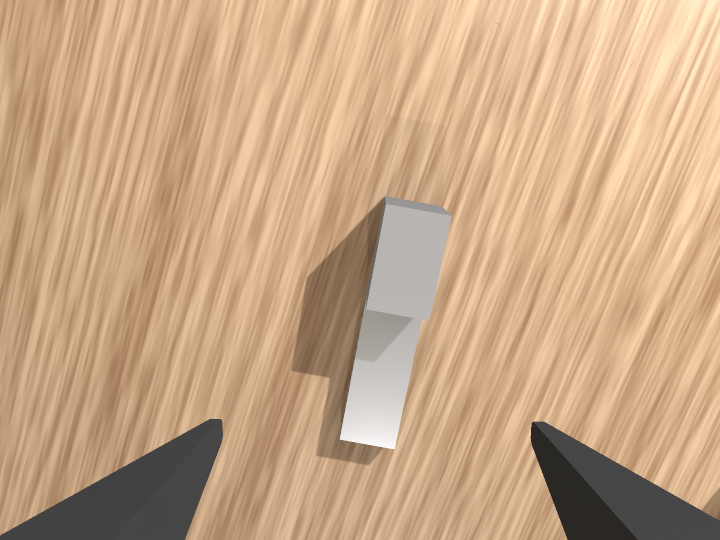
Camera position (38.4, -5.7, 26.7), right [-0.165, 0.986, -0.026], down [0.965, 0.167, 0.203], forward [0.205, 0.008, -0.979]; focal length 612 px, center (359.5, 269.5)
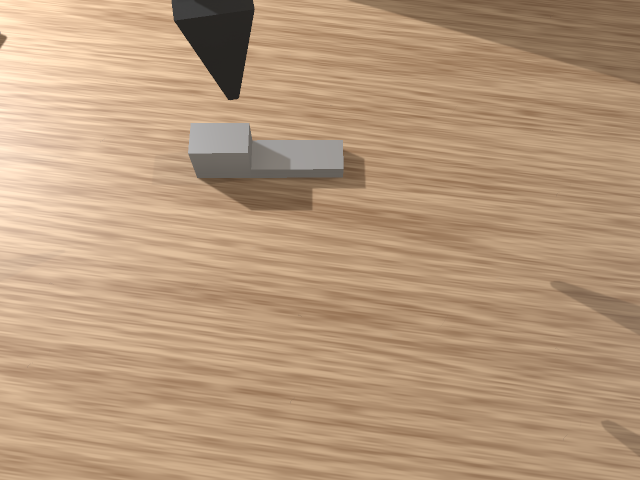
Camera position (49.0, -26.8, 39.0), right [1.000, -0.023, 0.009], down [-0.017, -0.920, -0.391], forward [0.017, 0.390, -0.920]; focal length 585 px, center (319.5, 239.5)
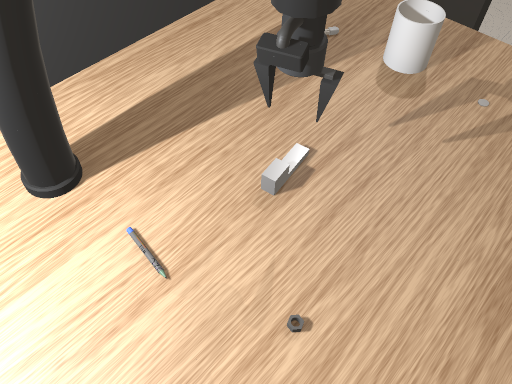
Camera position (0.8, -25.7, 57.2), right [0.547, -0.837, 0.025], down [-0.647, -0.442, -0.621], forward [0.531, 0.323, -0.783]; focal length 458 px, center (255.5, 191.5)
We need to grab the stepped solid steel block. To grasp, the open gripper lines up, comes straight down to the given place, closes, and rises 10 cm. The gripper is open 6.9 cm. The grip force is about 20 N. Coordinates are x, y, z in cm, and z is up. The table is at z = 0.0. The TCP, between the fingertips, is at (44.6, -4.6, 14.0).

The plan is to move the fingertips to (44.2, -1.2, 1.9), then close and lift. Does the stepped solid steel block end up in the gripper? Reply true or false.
false
